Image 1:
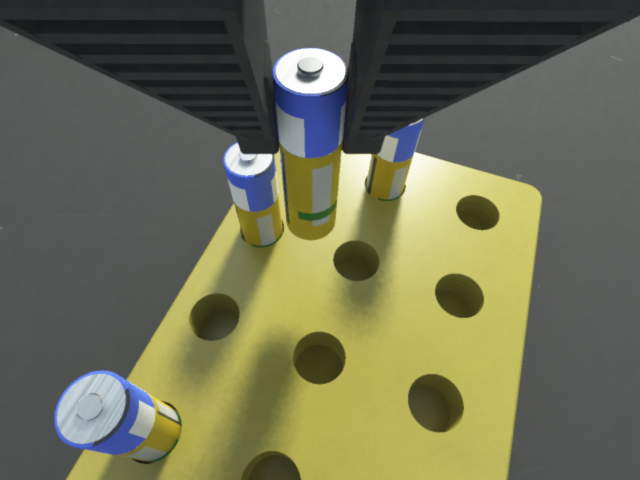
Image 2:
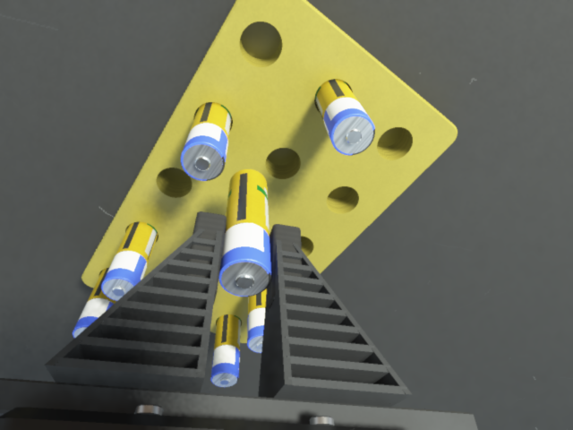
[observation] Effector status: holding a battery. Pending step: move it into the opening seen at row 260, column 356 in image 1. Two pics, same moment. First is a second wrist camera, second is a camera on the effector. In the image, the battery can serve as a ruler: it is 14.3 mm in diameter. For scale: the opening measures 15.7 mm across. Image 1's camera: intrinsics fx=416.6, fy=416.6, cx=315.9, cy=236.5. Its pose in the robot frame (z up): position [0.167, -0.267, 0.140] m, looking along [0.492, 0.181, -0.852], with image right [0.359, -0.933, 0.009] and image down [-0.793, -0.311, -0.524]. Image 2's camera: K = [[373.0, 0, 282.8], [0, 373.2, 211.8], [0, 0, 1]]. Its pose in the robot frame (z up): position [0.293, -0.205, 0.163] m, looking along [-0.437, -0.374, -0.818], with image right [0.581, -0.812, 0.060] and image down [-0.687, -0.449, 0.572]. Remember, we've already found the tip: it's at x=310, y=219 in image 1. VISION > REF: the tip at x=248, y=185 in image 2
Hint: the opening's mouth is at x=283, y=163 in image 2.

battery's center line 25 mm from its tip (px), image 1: x=310, y=161
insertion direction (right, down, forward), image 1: [-0.01, 0.52, 0.85]
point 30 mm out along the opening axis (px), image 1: x=366, y=208
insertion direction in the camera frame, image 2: [-0.06, -0.57, 0.82]

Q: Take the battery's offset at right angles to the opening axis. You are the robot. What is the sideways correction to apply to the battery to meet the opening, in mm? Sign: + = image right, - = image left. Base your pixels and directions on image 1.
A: +15.2 mm
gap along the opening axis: 24.1 mm
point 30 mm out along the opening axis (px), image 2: x=287, y=200
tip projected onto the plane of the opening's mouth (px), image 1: x=311, y=259
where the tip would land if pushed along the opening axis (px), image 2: x=249, y=156
